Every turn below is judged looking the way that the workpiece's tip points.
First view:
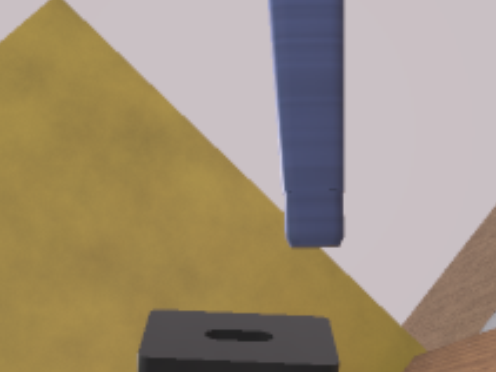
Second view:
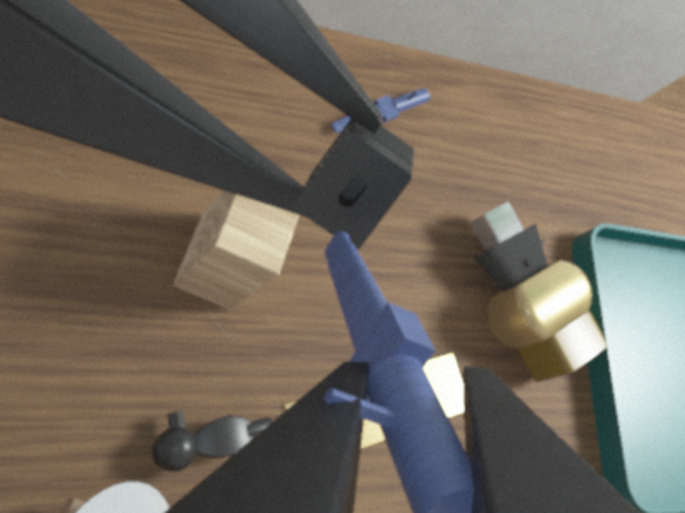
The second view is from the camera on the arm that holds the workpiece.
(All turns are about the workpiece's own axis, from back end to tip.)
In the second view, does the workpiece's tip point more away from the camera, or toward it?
away
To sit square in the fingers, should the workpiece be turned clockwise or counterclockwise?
counterclockwise
